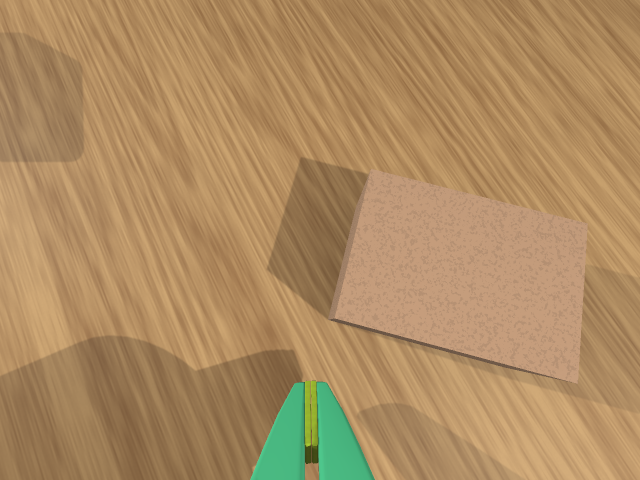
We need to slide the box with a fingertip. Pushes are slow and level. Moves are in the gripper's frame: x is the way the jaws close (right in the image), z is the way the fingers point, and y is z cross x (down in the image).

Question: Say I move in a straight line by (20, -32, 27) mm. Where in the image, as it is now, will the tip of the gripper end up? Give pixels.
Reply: (362, 264)

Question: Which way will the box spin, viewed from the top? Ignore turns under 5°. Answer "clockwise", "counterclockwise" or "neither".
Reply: clockwise
